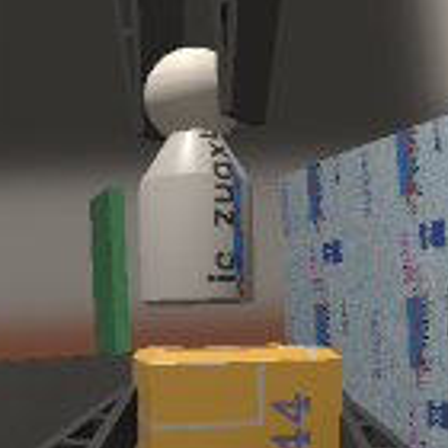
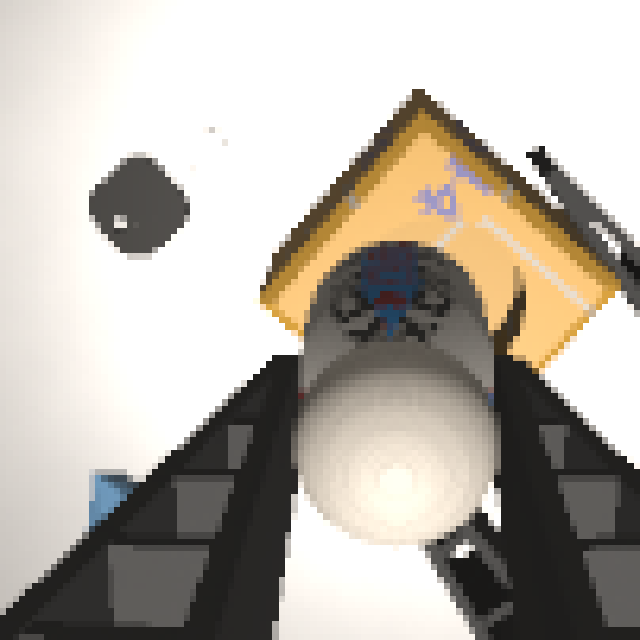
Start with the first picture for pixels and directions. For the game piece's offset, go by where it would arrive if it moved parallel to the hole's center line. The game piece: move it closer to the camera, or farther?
Closer
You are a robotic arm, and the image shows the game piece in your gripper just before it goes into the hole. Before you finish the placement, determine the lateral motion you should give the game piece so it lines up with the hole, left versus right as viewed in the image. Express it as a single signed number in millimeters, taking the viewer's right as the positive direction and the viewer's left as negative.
+6 mm
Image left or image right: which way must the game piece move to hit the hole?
Image right
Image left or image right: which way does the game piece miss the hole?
Image left
